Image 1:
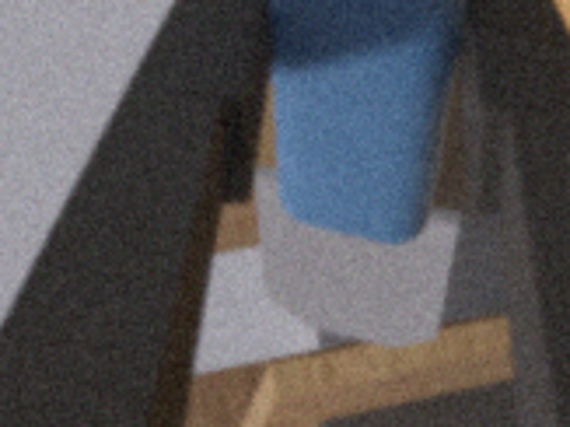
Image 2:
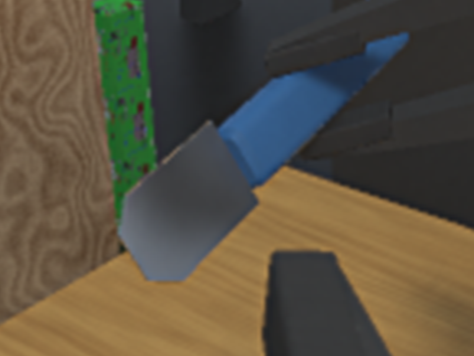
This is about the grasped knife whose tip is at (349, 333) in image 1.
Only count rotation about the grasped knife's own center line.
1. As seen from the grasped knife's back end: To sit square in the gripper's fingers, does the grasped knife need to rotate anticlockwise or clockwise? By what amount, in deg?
12.1° anticlockwise

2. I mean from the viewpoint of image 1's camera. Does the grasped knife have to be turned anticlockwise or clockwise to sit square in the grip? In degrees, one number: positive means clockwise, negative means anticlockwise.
-12.1

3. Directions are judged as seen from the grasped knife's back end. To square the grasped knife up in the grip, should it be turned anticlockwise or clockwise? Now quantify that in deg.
12.1° anticlockwise
